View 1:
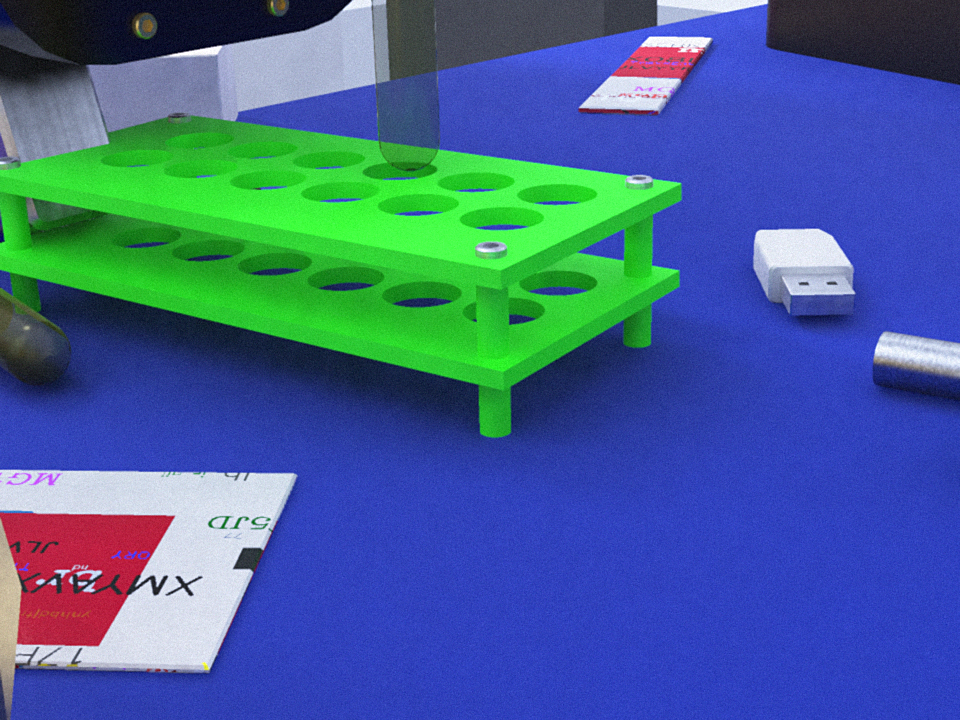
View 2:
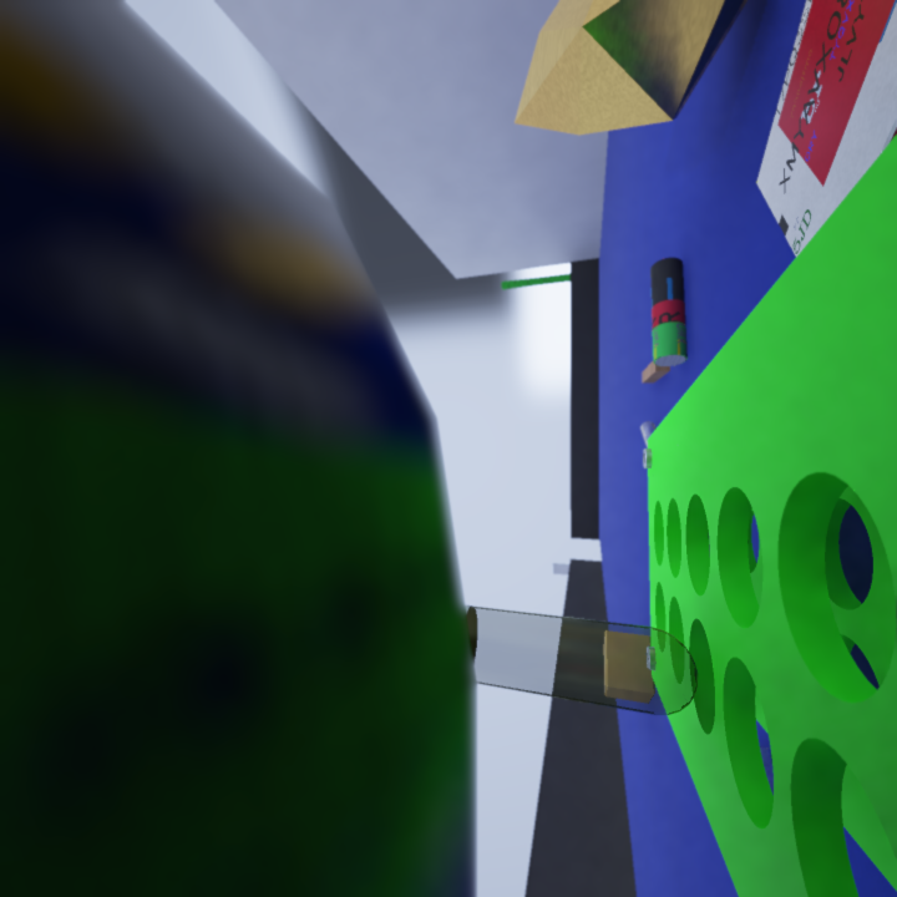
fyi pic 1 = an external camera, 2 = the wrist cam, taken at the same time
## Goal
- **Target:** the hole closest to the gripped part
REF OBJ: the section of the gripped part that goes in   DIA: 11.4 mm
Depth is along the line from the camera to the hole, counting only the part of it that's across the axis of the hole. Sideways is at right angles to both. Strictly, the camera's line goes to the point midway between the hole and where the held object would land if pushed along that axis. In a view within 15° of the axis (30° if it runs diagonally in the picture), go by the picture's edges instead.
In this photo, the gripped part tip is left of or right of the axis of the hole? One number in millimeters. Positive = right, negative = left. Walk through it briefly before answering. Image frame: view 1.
Tip at [410, 170], hole at [399, 170]
Gap along the axis ≈ 0.1 mm
Pushed straight in, it lands at [410, 170]
Its miss has a component of 10.7 px right
Scale that way ≈ 5.38 px/mm
Offset = 10.7 / 5.38 = 2.0 mm
So: 2.0

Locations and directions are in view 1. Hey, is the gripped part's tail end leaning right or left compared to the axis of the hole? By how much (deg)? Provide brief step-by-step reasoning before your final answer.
Tip at [410, 170]
30 mm back along its center line: [403, 5]
If it were straight, that would be at [403, 5]
The difference has a component of 0.0 px right
At about 5.61 px/mm, that's 0.0 / 5.61 = 0.0 mm
Its tail end leans asin(0.0 / 30) = 0° that way
So: 0 degrees
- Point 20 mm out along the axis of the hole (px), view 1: [394, 62]
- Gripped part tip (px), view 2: [696, 675]
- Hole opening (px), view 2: [700, 673]
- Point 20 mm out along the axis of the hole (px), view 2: [549, 651]
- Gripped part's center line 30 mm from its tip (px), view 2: [485, 645]
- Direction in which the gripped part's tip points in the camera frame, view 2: [0.95, 0.00, -0.31]
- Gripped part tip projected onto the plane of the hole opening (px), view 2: [697, 675]

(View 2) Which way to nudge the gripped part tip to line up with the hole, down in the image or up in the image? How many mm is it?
Up, 0.3 mm

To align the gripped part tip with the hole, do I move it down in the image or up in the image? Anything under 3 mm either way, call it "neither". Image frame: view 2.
neither
